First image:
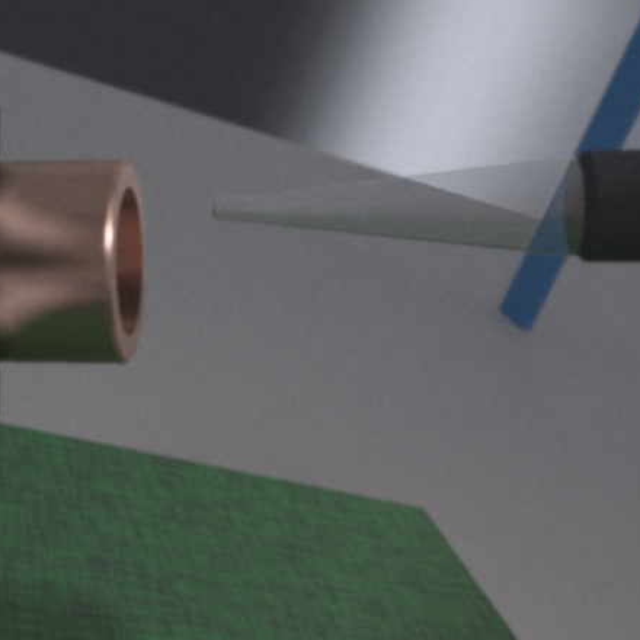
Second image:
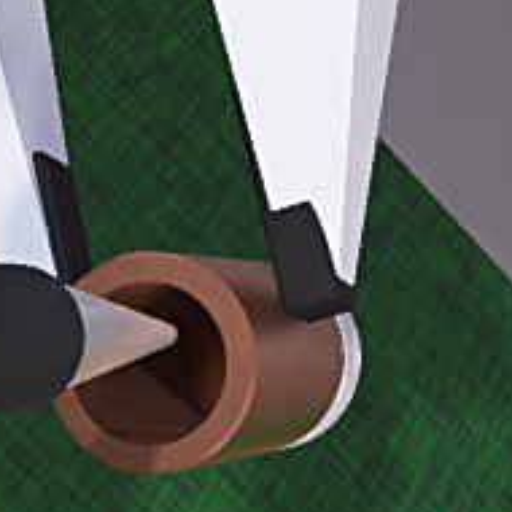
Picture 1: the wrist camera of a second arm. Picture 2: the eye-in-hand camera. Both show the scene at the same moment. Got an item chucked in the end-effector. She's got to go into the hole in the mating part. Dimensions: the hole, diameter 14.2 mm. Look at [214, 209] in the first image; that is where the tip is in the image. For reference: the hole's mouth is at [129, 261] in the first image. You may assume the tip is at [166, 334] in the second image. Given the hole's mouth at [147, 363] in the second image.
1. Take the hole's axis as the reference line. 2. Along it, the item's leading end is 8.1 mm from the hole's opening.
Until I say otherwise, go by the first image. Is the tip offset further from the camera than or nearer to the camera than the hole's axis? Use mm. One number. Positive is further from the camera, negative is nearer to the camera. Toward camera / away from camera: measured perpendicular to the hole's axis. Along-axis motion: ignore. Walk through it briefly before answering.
The first image: tip at [214, 209], hole at [129, 261]
The second image: tip at [166, 334], hole at [147, 363]
Let g be the gap along the axis, d the offset away from the first image's camera, and s the offset downward in the first image
s ≈ -4.9 mm
In the first image it looks 7.8 mm out along the axis: 0.98 g + 0.18 d = 7.8
In the second image it looks -2.3 mm across the axis (down is positive): 0.97 d + 0.24 s = -2.3
Solving: g = 8.2 mm, d = -1.2 mm
So: -1.2
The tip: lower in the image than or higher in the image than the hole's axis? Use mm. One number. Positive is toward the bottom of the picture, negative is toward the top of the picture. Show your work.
Tip at [214, 209], hole at [129, 261]
Gap along the axis ≈ 8.1 mm
Pushed straight in, it lands at [127, 209]
Its miss has a component of 52.2 px toward the top of the picture
Scale that way ≈ 10.67 px/mm
Offset = 52.2 / 10.67 = 4.9 mm
So: -4.9
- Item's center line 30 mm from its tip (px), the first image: [553, 206]
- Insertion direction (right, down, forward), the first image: [-0.99, 0.00, 0.15]
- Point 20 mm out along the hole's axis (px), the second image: [64, 368]
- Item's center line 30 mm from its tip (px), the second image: [30, 337]
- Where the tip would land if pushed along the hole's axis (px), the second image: [195, 333]
